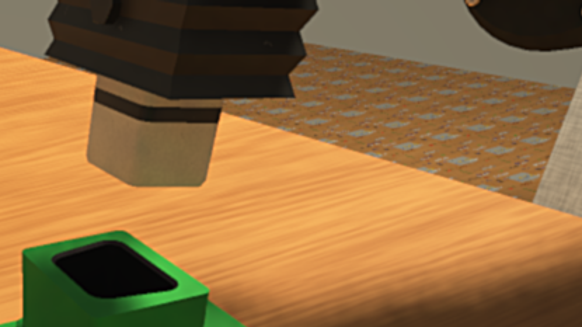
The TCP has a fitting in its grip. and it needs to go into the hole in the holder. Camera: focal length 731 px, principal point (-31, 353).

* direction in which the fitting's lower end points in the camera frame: [-0.05, 0.87, 0.50]
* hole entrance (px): (109, 269)
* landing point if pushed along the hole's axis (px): (131, 269)
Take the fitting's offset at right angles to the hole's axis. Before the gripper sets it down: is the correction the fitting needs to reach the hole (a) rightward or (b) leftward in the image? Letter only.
b
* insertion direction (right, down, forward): [0.04, 0.84, 0.54]
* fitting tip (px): (139, 171)
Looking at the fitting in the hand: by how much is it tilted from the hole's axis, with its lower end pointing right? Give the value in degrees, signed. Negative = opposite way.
-5
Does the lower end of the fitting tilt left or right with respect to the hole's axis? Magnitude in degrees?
left, 5°
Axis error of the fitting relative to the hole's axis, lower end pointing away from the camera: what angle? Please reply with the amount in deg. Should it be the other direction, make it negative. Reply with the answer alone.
-4
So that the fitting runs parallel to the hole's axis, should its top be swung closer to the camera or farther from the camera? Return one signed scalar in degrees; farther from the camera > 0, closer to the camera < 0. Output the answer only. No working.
-4
